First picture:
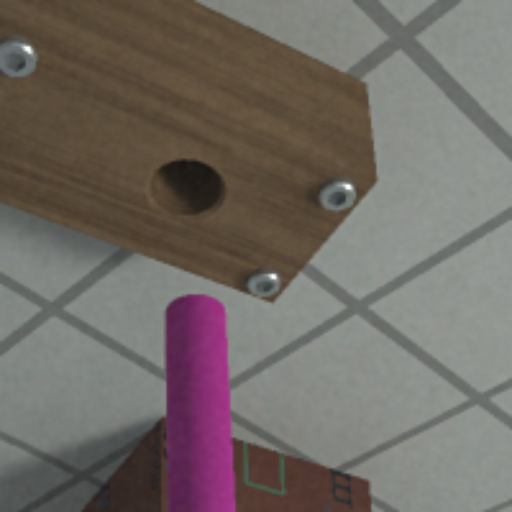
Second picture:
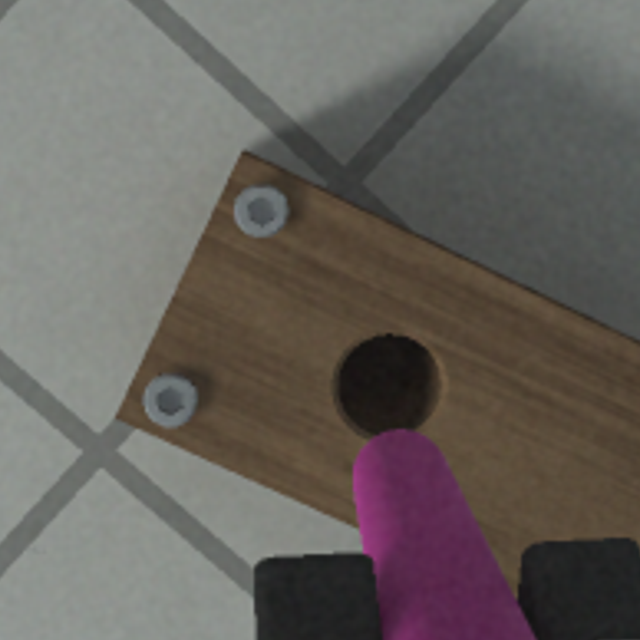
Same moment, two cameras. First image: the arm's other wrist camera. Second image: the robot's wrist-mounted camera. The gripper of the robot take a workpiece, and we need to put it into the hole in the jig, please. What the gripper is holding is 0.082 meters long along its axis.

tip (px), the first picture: x=195, y=314
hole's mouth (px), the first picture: x=185, y=191
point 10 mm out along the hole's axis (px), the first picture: x=185, y=230
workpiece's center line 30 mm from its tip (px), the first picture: x=200, y=463
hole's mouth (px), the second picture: x=390, y=386
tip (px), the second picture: x=400, y=477
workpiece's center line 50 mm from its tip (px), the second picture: x=445, y=616
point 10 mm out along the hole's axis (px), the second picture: x=397, y=401
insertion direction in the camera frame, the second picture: [-0.07, -0.11, 0.99]
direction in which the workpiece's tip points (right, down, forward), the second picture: [-0.04, -0.08, 1.00]
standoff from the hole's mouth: 34 mm
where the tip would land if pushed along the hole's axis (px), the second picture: x=376, y=415
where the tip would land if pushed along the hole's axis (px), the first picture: x=195, y=175
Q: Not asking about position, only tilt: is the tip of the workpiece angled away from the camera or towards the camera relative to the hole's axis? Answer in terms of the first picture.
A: towards
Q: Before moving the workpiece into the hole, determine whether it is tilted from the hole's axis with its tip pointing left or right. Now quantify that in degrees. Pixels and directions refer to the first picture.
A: left, 1.6 degrees
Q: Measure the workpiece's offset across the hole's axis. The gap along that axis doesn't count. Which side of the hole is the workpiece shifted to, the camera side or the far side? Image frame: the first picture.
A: The camera side, 4 mm.
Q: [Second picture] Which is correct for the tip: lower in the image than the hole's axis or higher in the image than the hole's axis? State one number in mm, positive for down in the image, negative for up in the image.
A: +4
